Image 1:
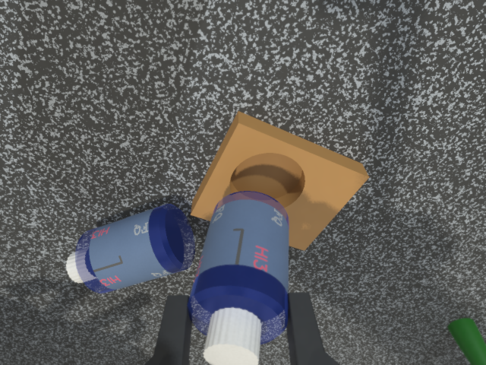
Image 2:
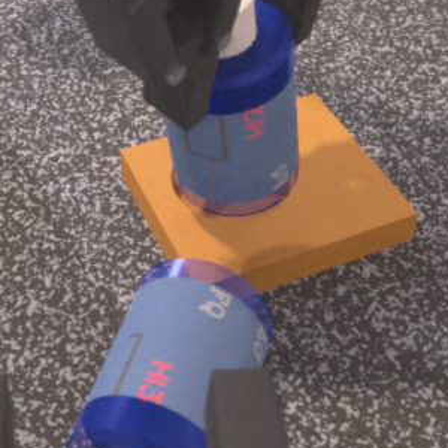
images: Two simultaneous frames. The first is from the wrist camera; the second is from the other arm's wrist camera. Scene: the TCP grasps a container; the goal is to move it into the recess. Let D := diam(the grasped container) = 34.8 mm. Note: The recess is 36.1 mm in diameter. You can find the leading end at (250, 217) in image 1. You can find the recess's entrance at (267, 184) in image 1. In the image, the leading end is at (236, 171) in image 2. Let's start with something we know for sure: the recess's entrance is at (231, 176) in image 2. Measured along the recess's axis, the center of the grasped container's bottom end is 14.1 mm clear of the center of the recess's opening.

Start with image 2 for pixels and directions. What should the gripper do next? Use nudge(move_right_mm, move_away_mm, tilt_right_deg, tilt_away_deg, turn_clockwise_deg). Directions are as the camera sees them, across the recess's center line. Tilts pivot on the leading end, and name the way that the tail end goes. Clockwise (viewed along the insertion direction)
nudge(-1.6, 11.7, 6, 6, 0)
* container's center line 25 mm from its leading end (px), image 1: (244, 260)
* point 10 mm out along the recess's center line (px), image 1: (269, 198)
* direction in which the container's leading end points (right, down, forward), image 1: [0.12, -0.60, 0.79]
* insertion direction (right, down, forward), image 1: [-0.03, -0.62, 0.78]
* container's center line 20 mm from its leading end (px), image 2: (231, 122)
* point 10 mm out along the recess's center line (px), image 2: (232, 152)
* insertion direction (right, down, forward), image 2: [0.04, 0.79, 0.61]
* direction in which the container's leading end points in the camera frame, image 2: [0.16, 0.72, 0.67]
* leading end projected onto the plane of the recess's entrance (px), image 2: (235, 205)
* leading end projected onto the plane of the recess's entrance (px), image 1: (249, 197)

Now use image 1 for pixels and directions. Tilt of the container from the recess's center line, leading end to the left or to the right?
right

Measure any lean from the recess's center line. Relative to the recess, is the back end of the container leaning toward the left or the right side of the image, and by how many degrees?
Toward the left side, 8 degrees
